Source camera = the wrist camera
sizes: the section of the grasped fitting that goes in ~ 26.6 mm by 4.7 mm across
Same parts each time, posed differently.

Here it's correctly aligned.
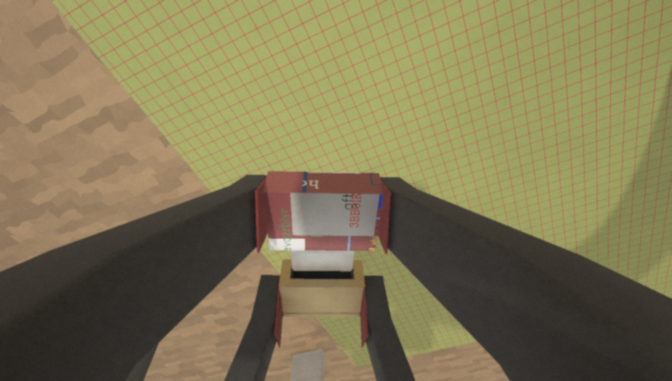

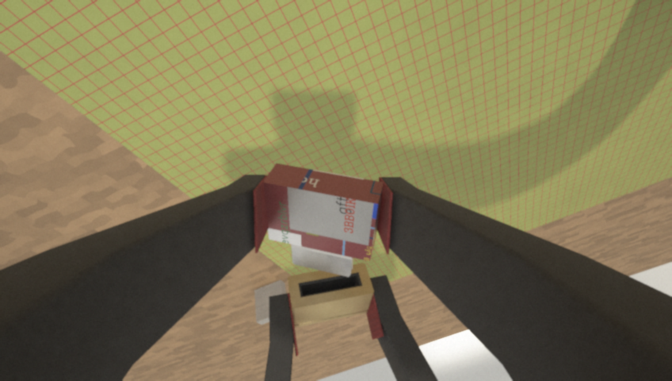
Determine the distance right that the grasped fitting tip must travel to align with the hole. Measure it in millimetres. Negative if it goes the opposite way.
4.4
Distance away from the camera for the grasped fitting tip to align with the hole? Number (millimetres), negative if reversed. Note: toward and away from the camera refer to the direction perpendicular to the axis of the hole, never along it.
-3.6
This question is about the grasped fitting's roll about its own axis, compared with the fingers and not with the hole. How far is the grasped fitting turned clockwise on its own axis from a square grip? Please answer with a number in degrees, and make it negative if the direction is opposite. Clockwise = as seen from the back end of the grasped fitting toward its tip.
16
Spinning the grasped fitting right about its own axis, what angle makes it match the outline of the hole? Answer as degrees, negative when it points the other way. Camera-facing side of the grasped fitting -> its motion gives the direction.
28
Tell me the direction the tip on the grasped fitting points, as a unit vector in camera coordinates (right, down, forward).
[-0.03, 0.79, 0.61]
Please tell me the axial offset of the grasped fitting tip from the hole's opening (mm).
9.3 mm

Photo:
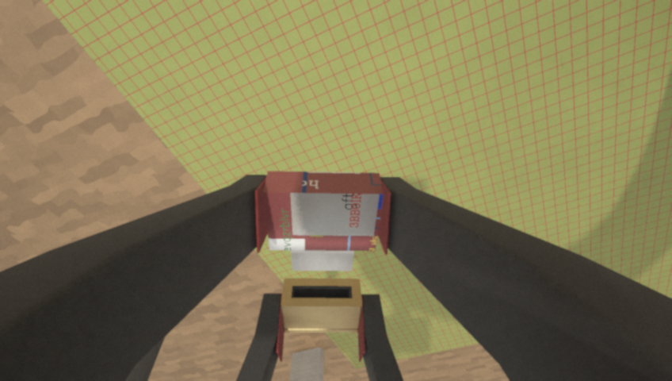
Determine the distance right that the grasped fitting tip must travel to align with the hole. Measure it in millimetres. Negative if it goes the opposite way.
0.0
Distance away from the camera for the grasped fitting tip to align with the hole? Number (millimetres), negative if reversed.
0.1
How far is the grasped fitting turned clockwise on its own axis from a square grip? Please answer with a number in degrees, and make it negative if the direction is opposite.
0
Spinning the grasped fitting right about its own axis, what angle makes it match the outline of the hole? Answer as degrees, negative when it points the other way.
0
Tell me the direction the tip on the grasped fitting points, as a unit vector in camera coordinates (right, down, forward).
[-0.03, 0.79, 0.61]
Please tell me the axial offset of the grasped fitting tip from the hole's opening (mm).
18.7 mm

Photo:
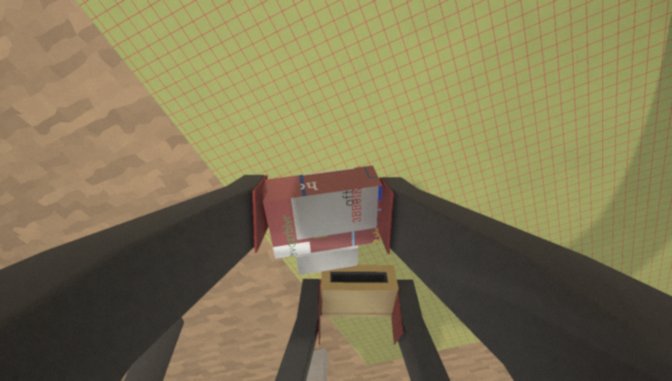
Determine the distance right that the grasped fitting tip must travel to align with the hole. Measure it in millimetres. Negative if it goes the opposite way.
15.1
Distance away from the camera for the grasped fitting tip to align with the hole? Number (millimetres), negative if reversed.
10.3
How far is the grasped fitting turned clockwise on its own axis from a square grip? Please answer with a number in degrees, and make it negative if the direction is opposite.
-9
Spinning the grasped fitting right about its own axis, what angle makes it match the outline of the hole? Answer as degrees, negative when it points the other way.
-9
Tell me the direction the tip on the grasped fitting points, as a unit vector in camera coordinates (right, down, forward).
[0.04, 0.78, 0.62]
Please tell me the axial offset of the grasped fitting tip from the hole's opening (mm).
18.5 mm

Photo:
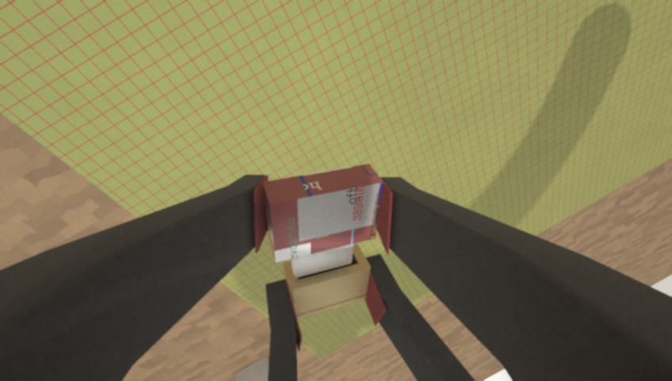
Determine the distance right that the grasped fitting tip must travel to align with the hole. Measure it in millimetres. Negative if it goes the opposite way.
2.0
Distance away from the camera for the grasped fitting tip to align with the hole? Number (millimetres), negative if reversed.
2.7
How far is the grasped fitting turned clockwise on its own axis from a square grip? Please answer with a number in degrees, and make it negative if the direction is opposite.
-19
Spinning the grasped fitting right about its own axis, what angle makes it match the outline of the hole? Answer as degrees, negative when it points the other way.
1
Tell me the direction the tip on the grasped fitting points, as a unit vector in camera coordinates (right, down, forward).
[-0.03, 0.79, 0.61]
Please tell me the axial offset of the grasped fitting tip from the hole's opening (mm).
2.4 mm

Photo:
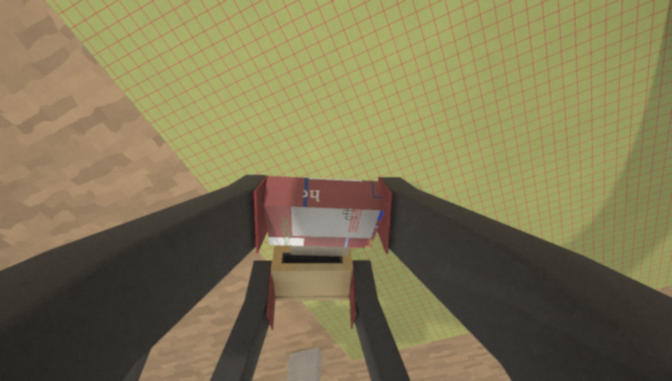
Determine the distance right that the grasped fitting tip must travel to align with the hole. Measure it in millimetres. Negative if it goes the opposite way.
-3.3
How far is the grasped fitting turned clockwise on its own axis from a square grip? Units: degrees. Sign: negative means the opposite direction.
0
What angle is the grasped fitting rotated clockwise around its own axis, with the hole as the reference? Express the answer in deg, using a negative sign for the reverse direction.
1
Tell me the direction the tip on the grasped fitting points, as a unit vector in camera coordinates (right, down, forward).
[-0.08, 0.59, 0.81]
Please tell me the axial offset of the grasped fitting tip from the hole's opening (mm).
4.7 mm

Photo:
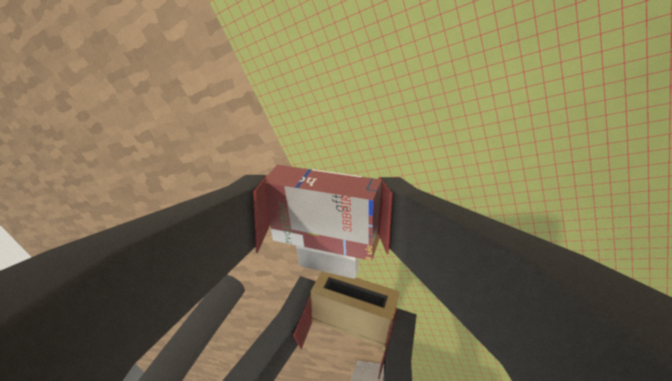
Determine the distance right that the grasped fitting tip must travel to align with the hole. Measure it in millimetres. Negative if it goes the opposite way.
12.8
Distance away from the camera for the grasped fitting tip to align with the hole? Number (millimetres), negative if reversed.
-3.5
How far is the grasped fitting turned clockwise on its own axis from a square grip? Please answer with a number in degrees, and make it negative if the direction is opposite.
20
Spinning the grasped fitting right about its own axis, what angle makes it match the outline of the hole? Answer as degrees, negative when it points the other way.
-2
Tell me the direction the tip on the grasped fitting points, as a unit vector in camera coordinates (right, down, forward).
[0.05, 0.81, 0.58]
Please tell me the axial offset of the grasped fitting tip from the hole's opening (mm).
10.3 mm

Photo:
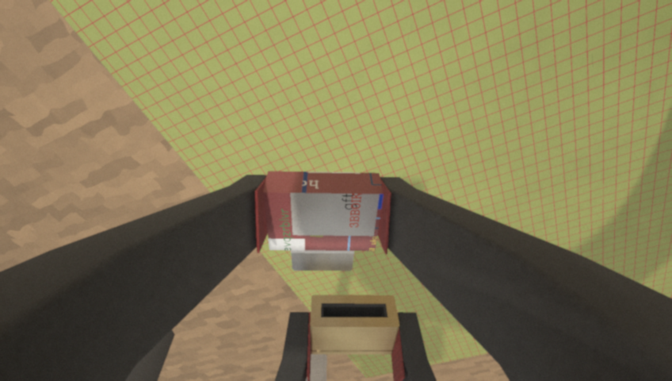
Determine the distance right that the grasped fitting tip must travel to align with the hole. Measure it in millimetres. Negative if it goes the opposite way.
15.2
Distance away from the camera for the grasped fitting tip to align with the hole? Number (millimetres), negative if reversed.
-13.3
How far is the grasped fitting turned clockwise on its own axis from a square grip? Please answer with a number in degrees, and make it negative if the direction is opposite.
0
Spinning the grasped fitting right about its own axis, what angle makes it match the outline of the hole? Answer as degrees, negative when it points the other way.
0
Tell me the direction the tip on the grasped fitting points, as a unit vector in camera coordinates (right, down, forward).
[-0.03, 0.79, 0.61]
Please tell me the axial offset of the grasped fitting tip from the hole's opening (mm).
11.8 mm
